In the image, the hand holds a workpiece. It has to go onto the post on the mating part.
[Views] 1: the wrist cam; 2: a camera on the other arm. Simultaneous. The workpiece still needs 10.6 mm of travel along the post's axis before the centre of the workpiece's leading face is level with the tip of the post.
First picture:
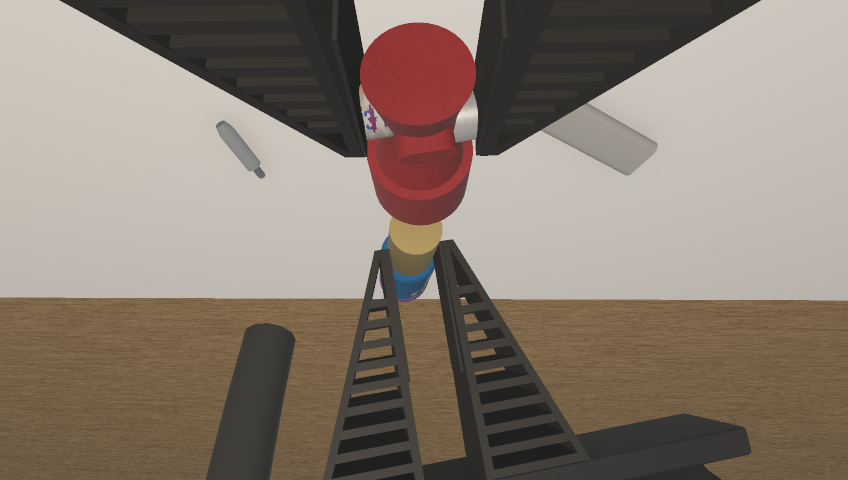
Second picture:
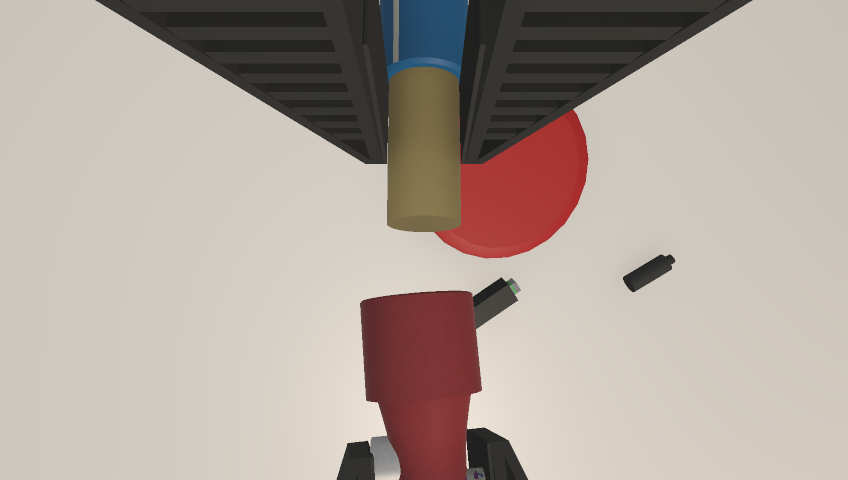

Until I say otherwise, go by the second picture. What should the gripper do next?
Tilt the workpiece's rear end 5° left, pivoting on its leading end. Shift the workpiece 1.2 mm right and 6.5 mm to the near side. Then slide it straight on.
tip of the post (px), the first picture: [416, 228]
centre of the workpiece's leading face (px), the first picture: [420, 181]
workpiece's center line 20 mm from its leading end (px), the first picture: [419, 136]
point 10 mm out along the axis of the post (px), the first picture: [419, 214]
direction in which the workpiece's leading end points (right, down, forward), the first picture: [0.00, 0.26, 0.97]
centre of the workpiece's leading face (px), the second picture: [416, 297]
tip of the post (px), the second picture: [424, 224]
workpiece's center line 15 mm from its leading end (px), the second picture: [424, 393]
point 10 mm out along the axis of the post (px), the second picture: [424, 289]
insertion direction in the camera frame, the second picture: [0.00, -0.98, 0.19]
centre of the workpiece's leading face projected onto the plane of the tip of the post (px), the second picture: [416, 233]
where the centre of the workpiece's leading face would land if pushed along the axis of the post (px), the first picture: [416, 199]
